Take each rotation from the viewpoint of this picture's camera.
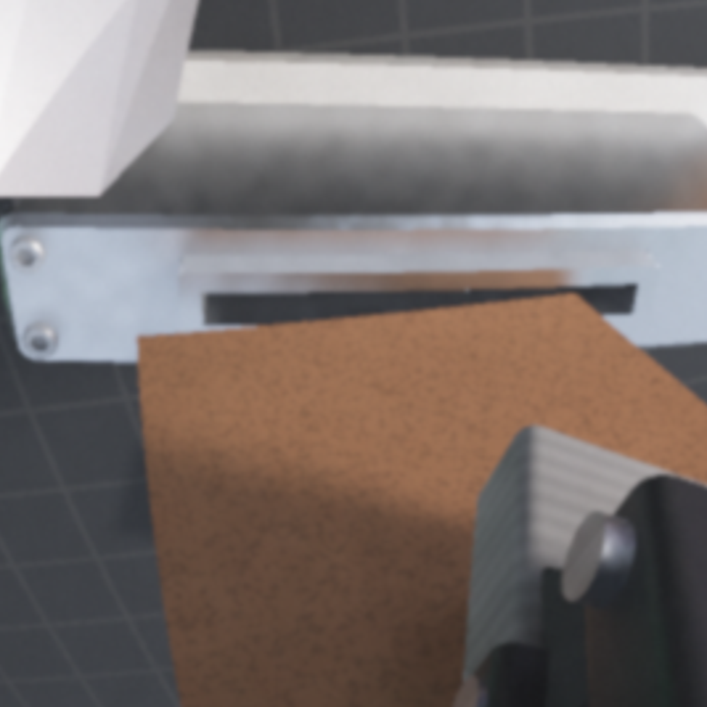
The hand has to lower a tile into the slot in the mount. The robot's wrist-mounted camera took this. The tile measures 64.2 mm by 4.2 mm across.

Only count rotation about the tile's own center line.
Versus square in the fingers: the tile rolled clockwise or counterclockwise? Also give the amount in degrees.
Counterclockwise, 18°
